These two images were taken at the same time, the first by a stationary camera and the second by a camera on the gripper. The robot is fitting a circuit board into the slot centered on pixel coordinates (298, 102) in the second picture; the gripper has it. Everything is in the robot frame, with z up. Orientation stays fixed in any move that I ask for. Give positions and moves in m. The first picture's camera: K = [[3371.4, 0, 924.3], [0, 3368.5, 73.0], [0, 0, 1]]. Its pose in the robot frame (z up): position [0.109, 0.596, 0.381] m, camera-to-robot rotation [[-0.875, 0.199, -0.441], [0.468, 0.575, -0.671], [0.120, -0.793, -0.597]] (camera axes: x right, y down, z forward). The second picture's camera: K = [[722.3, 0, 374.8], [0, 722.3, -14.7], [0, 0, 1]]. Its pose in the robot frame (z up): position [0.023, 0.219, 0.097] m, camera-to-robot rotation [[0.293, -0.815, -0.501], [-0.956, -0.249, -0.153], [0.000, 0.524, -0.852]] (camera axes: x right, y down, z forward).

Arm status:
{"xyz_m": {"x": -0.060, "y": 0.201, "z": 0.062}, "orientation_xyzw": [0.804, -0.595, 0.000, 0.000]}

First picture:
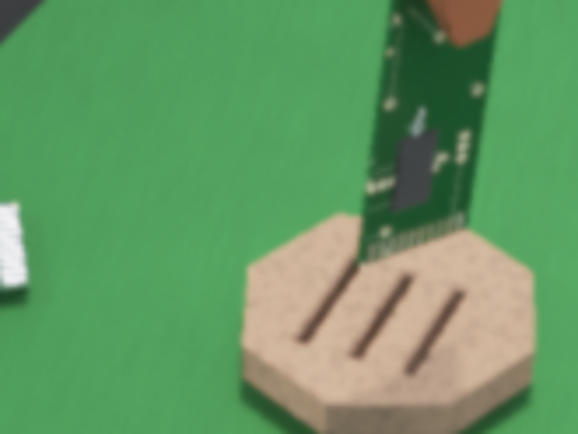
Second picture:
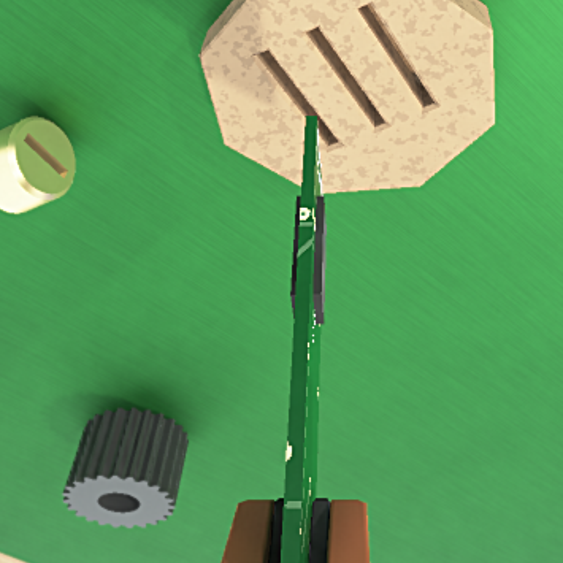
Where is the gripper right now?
{"x": -0.060, "y": 0.201, "z": 0.062}

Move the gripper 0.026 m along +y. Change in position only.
{"x": 0.000, "y": 0.026, "z": 0.000}
